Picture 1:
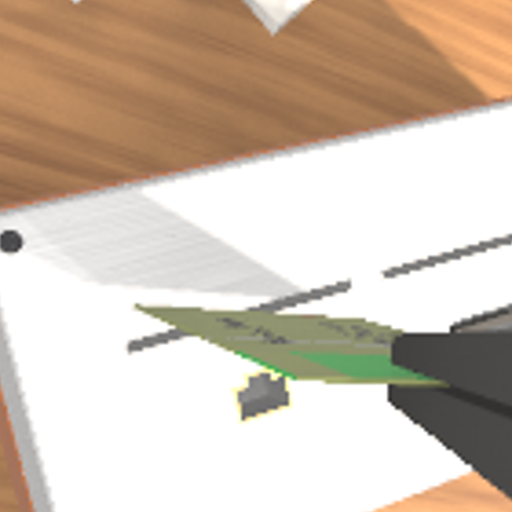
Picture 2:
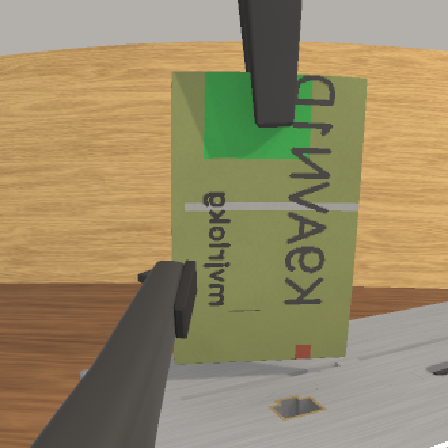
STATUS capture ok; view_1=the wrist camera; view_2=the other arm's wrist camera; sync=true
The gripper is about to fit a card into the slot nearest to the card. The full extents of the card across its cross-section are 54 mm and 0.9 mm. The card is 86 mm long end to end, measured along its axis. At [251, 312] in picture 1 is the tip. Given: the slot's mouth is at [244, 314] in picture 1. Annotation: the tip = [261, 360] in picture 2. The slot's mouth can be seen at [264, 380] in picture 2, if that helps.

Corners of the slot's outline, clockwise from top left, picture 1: [125, 342], [350, 278], [353, 289], [128, 354]
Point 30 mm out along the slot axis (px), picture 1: [296, 327]
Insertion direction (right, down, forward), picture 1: [-0.45, -0.07, 0.89]
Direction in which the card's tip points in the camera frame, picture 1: [-0.46, -0.11, 0.88]
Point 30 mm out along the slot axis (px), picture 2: [265, 289]
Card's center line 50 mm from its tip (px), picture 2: [267, 200]
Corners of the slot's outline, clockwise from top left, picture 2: [179, 397], [335, 362], [340, 365], [182, 401]
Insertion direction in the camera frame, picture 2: [-0.01, 0.93, 0.36]
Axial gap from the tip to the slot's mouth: 0.0066 m
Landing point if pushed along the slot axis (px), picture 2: [261, 379]
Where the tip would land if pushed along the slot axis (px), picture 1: [241, 310]

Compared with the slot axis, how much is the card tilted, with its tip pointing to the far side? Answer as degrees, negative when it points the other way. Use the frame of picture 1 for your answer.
-1

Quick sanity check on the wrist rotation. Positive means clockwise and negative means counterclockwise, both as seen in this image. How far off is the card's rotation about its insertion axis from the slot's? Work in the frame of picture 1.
18°

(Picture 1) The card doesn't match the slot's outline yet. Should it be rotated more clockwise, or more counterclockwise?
It should be rotated more counterclockwise.

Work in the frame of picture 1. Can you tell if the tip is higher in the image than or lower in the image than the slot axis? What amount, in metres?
Higher, 0.0008 m

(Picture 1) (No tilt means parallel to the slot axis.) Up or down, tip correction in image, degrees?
Down 2°

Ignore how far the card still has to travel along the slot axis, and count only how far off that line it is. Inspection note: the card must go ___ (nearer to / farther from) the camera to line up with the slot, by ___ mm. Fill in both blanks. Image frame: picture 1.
Farther from, 1.0 mm

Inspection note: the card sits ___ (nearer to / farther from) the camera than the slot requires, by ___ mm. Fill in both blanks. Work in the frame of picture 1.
Nearer to, 1.0 mm
